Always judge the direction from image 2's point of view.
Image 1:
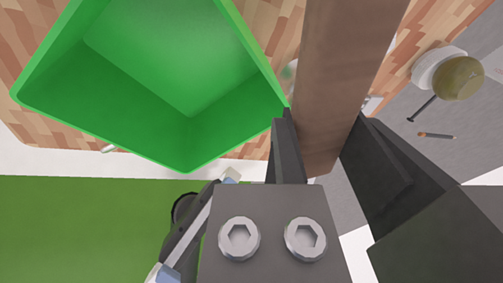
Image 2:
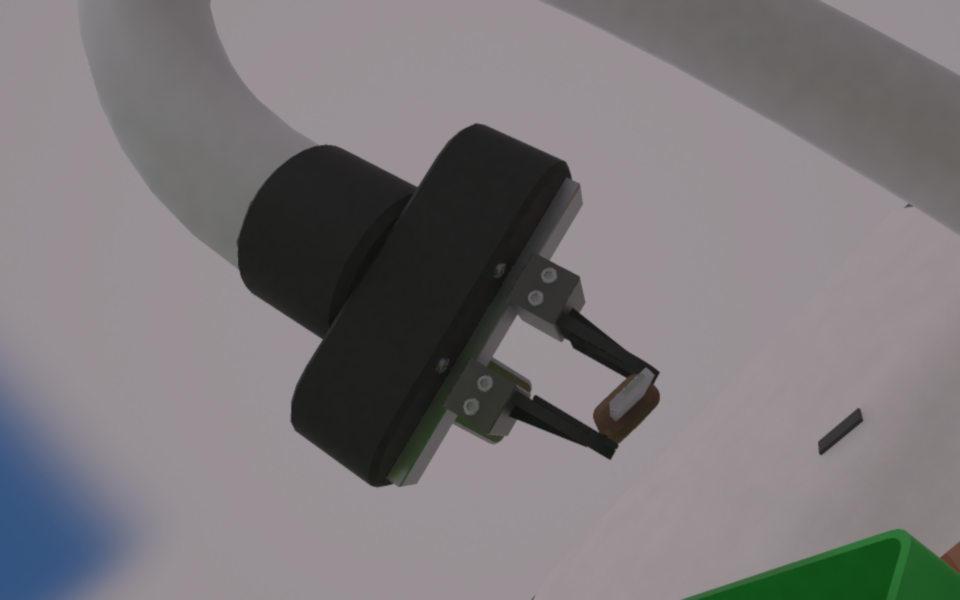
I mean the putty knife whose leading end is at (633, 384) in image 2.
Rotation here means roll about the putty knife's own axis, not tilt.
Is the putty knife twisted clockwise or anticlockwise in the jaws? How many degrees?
Clockwise, 16°

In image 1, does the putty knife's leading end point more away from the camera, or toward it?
Away
